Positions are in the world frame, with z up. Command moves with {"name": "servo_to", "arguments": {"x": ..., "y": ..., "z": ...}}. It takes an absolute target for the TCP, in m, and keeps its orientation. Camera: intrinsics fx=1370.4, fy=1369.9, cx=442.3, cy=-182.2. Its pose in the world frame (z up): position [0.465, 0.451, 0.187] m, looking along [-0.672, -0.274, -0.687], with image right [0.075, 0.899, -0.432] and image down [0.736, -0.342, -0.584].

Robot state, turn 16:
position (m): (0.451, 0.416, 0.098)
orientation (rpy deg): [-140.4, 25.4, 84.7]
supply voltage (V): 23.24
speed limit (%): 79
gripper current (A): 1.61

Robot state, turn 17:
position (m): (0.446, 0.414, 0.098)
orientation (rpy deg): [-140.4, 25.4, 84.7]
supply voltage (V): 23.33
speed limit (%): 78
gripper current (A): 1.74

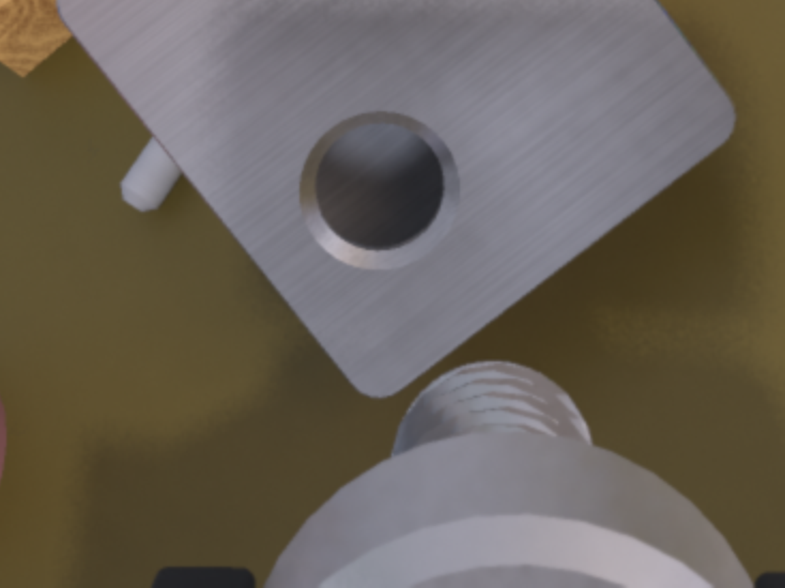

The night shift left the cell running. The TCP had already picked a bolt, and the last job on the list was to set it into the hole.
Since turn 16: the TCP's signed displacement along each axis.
(-0.005, -0.002, 0.000)
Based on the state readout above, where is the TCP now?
(0.446, 0.414, 0.098)
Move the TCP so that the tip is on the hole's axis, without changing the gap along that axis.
{"name": "servo_to", "arguments": {"x": 0.448, "y": 0.406, "z": 0.100}}
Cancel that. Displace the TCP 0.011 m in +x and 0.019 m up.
{"name": "servo_to", "arguments": {"x": 0.457, "y": 0.414, "z": 0.117}}
